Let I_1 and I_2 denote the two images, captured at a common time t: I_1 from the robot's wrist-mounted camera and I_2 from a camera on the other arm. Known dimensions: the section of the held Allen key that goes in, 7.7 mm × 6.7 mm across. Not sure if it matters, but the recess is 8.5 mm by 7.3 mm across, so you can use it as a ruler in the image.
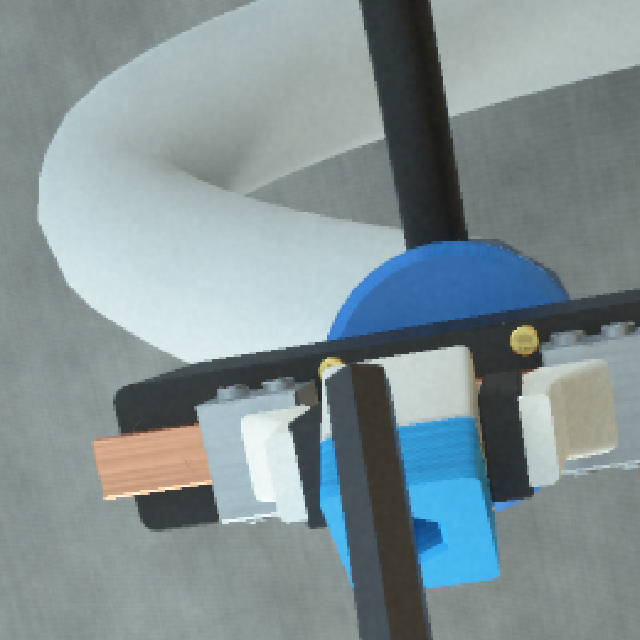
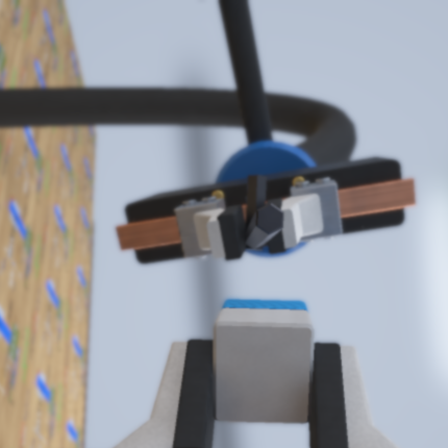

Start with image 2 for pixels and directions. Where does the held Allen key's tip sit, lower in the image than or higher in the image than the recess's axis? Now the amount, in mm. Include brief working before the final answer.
Tip at [270, 218], recess at [264, 342]
Gap along the axis ≈ 0.7 mm
Pushed straight in, it lands at [270, 218]
Its miss has a component of 123.3 px toward the top of the picture
Scale that way ≈ 4.04 px/mm
Offset = 123.3 / 4.04 = 30.5 mm
=> higher, 30.5 mm

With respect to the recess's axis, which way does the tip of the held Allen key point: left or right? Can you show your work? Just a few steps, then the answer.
Tip at [270, 218]
50 mm back along its center line: [256, 235]
If it were straight, that would be at [270, 212]
The difference has a component of 13.5 px left
At about 2.97 px/mm, that's 13.5 / 2.97 = 4.5 mm
Its rear end leans asin(4.5 / 50) = 5° that way, so its tip points right
=> right

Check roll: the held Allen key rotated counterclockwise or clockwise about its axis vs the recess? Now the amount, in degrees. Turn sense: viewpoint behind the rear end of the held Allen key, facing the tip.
counterclockwise, 2 degrees

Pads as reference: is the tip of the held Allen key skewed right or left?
right

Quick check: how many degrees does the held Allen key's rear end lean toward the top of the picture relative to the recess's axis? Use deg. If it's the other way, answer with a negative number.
-9

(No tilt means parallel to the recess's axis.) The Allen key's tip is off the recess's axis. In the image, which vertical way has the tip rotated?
Up
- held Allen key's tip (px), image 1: [357, 379]
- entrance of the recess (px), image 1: [413, 540]
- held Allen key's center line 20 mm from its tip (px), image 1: [380, 533]
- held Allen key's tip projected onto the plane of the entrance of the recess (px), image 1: [357, 375]

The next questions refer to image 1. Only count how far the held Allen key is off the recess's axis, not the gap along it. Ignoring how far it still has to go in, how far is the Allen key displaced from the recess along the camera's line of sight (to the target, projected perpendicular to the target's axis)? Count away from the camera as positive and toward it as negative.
-29.9 mm

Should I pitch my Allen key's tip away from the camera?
Yes.

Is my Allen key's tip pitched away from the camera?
No.
